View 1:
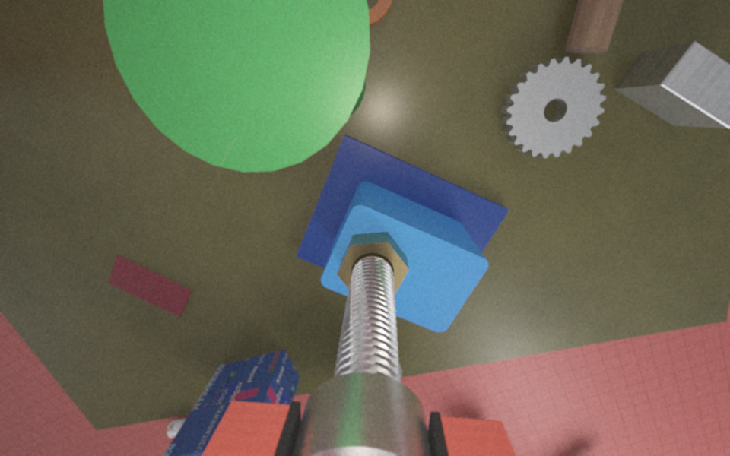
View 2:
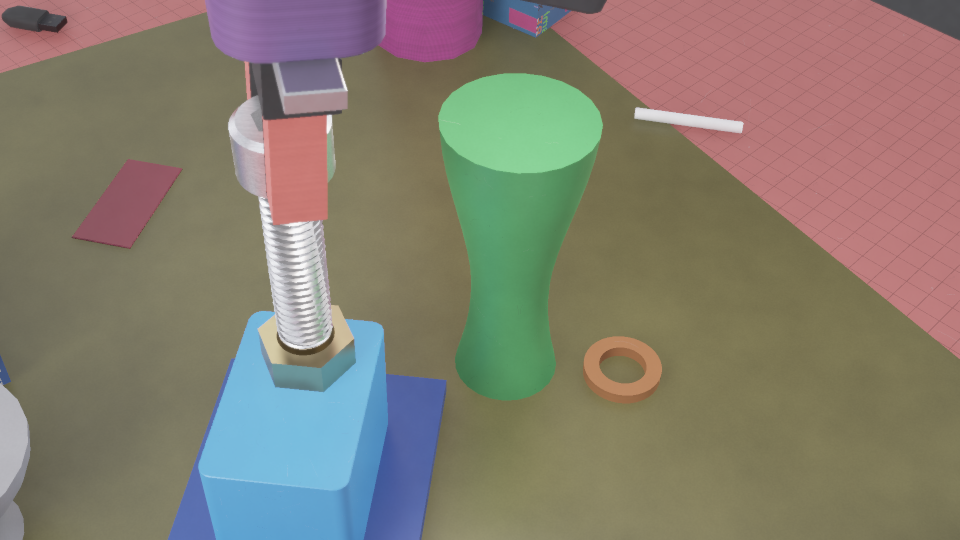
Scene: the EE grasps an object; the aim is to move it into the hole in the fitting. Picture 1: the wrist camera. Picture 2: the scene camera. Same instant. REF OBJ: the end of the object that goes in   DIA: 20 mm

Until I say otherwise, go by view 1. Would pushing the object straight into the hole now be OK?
Yes. It's lined up and straight, so push it straight in.
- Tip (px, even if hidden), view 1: [372, 273]
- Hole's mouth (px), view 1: [372, 272]
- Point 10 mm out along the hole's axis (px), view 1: [372, 282]
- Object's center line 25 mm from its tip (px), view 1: [370, 304]
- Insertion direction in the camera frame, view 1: [0.05, -0.36, 0.93]
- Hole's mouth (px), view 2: [305, 333]
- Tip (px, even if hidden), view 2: [305, 330]
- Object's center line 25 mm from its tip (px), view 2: [299, 281]
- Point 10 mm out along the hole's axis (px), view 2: [303, 314]
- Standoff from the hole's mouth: 1.7 mm
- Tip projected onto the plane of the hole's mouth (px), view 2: [305, 333]
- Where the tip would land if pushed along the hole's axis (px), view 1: [372, 272]
